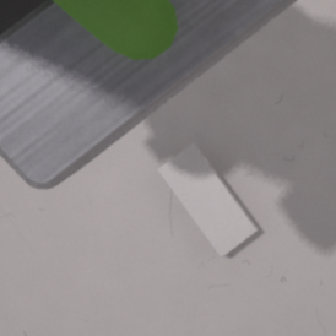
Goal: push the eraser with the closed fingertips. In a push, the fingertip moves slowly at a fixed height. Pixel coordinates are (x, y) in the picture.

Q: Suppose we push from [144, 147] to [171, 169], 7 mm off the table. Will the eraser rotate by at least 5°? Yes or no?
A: No
